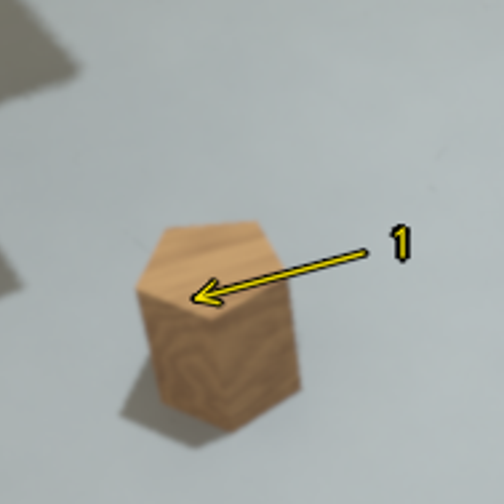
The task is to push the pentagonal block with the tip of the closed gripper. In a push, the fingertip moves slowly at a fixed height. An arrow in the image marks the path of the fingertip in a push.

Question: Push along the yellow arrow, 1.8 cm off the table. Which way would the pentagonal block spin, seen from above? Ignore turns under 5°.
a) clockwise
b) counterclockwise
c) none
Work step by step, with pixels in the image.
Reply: The push goes from (364, 253) to (196, 298).
In the image, it goes mostly left.
The center of mass is at (222, 325). Projected to the push's height, it's at (223, 331).
The push's line passes above the center of mass.
Pushing left, above the center of mass, turns it counterclockwise.
Answer: b
